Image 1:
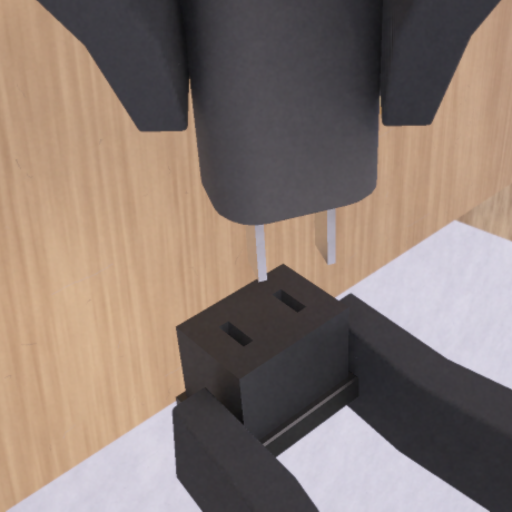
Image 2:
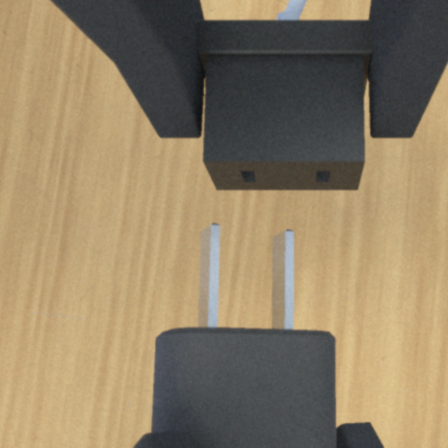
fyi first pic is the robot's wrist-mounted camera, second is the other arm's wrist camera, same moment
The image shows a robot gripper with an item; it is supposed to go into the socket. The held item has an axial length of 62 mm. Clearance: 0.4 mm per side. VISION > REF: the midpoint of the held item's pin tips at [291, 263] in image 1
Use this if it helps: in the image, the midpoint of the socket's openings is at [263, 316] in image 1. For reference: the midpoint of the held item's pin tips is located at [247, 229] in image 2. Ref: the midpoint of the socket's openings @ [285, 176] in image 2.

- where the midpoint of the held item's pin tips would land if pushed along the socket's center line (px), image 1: [293, 304]
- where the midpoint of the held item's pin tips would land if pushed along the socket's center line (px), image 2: [248, 174]

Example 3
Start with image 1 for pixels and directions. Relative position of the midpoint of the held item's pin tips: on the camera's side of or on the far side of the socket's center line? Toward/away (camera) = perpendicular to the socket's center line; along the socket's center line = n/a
far side
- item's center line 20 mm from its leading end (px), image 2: [245, 351]

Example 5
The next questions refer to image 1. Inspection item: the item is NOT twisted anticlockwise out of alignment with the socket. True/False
True

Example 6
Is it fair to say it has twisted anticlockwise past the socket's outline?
No

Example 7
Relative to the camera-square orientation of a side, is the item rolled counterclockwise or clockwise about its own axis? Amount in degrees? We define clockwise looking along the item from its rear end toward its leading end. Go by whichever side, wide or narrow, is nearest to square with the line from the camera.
18° counterclockwise
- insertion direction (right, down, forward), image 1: [0.03, 0.79, 0.61]

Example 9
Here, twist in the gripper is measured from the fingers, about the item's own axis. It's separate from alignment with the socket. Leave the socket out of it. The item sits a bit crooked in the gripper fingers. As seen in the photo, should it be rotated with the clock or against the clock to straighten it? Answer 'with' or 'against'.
with

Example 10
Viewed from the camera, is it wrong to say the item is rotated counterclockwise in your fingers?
No

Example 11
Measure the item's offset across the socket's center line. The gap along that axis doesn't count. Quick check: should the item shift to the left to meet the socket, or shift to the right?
It should shift to the left.
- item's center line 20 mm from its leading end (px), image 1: [287, 167]
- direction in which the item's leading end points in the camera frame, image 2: [0.00, -0.98, 0.22]
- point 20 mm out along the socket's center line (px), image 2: [284, 293]

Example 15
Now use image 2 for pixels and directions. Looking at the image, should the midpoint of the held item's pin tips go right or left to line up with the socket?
right

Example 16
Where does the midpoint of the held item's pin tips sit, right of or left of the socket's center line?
left
